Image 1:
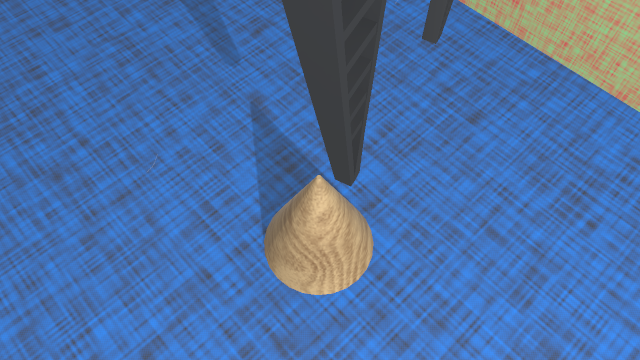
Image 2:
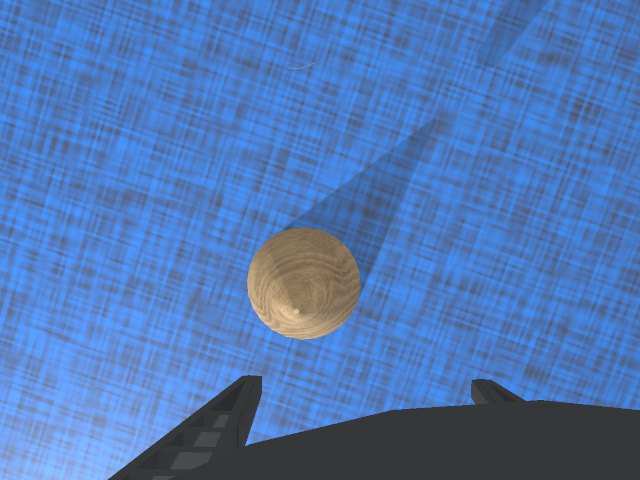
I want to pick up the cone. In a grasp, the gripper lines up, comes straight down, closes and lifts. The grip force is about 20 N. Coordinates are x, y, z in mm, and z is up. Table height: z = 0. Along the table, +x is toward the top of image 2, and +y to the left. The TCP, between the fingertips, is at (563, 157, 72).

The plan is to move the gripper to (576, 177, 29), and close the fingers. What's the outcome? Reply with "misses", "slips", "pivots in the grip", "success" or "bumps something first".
success

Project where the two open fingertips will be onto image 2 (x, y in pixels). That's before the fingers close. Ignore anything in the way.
(217, 300) and (377, 302)

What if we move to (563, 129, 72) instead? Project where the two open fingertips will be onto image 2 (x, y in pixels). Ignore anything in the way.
(376, 386) and (586, 390)

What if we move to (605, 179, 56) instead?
(186, 216) and (377, 218)
